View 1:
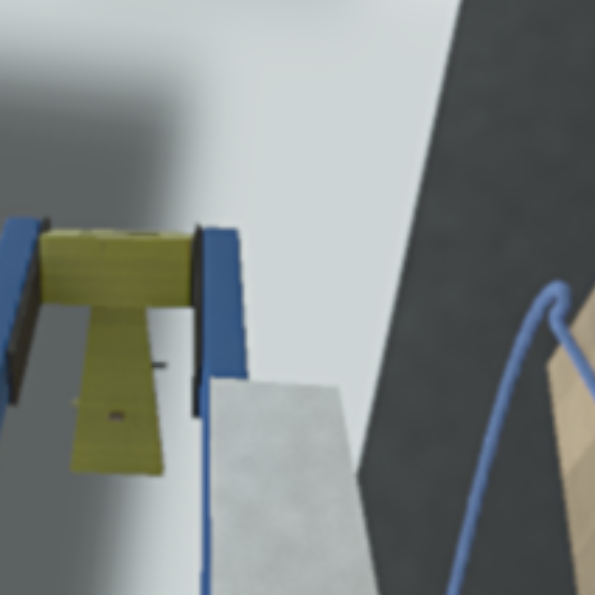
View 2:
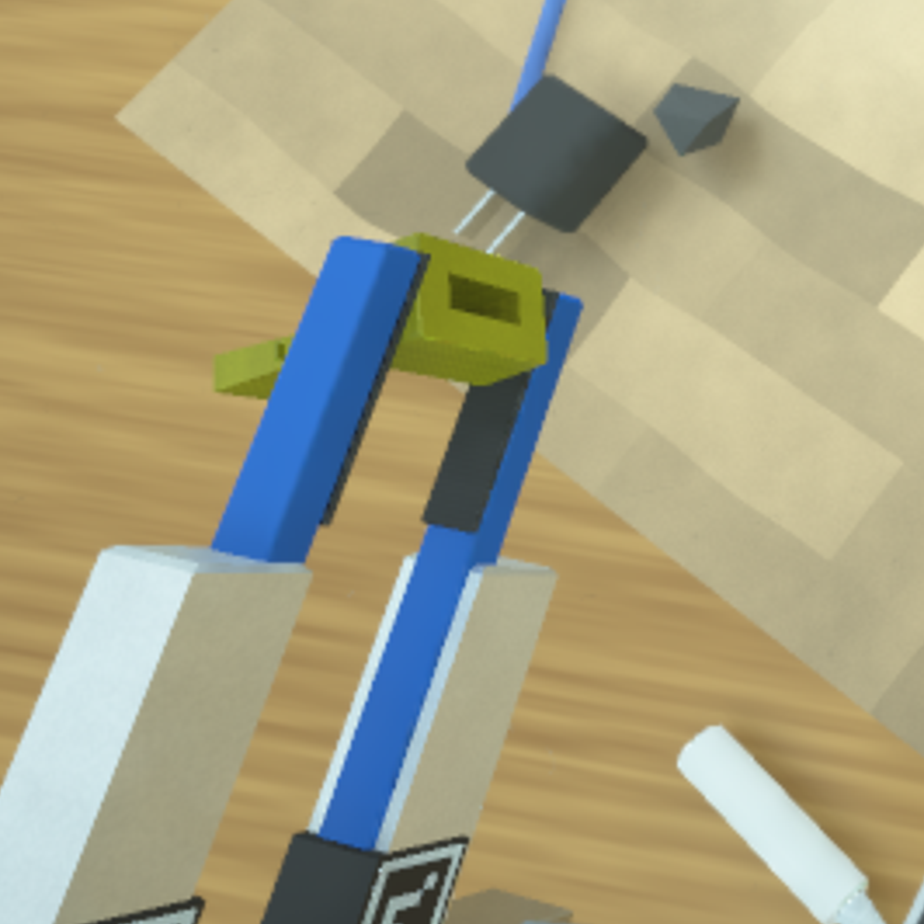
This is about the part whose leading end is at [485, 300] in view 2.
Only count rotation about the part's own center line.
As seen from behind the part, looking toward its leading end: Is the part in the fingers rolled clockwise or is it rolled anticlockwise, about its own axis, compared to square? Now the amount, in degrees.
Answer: Anticlockwise, 1°
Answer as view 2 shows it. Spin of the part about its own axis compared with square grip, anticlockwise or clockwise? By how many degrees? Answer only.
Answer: Clockwise, 1°
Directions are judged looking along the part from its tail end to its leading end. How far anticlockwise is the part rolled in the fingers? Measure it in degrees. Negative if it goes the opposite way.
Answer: +1
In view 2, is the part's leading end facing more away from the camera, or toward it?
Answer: Toward
